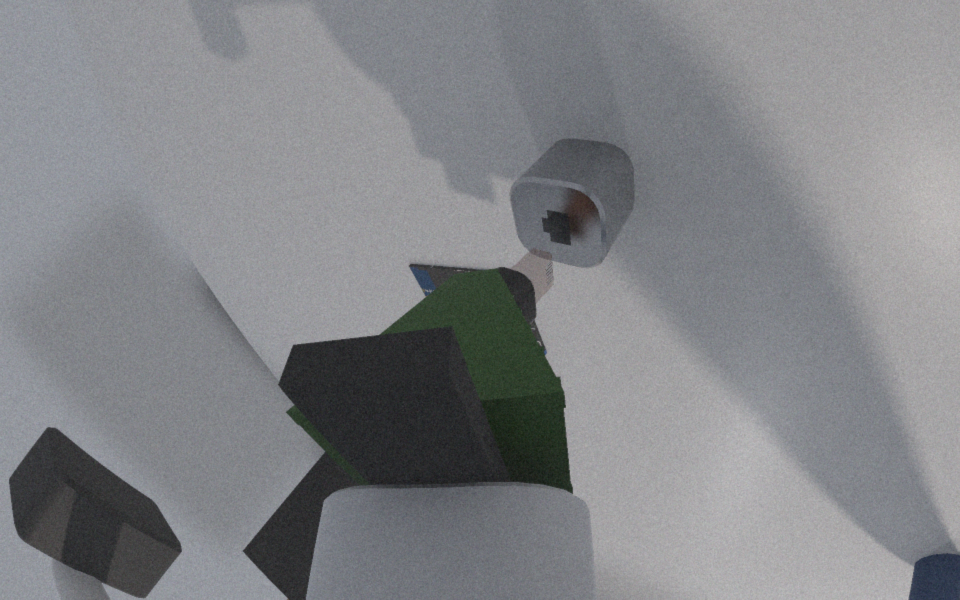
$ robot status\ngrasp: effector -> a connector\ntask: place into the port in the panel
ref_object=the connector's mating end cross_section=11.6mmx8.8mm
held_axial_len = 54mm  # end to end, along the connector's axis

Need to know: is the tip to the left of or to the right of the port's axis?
right

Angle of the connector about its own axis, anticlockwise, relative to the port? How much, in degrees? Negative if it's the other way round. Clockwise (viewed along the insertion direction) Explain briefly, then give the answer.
Across its tip, its midline runs from [531, 262] to [556, 269]
Matched to the port, that would run from [531, 262] to [556, 269]
So it's rolled about 0°
Answer: 0

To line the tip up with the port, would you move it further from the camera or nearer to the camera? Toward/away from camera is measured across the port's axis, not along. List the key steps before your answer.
Tip at [543, 266], port at [559, 227]
Gap along the axis ≈ 11.0 mm
Pushed straight in, it lands at [559, 245]
Its miss has a component of 13.7 px further from the camera
Scale that way ≈ 2.22 px/mm
Offset = 13.7 / 2.22 = 6.2 mm
Answer: nearer

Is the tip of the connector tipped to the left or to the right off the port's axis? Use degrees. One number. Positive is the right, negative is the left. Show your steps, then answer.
Tip at [543, 266]
10 mm back along its center line: [526, 283]
If it were straight, that would be at [528, 286]
The difference has a component of 3.7 px to the left
At about 3.43 px/mm, that's 3.7 / 3.43 = 1.1 mm
Its rear end leans asin(1.1 / 10) = 6° that way, so its tip points to the right
Answer: 6

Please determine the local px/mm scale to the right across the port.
3.2

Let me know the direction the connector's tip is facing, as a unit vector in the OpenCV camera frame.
[0.61, -0.57, 0.55]
